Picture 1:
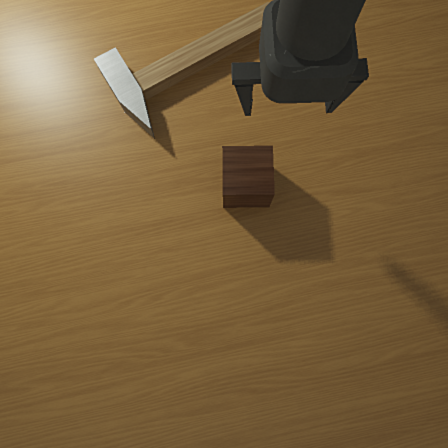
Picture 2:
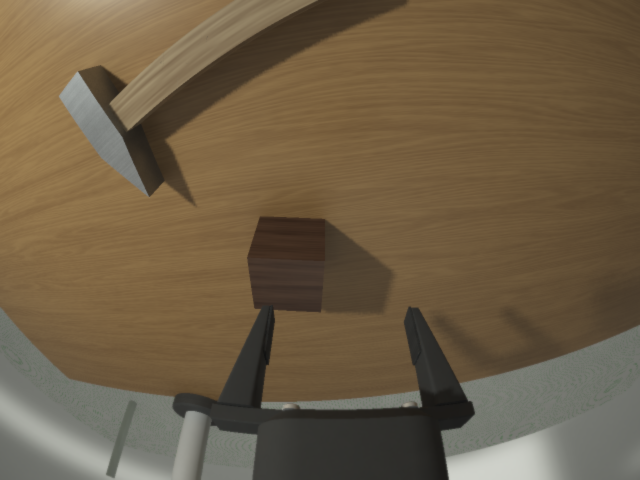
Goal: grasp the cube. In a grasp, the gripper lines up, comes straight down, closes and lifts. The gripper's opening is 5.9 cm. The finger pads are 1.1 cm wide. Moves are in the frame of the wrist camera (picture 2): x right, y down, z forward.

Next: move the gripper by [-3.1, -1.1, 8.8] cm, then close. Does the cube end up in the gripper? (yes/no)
yes

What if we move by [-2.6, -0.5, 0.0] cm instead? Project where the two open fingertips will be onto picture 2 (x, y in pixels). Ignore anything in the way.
[218, 300] and [349, 305]

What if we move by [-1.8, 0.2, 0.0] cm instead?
[235, 316] and [367, 320]
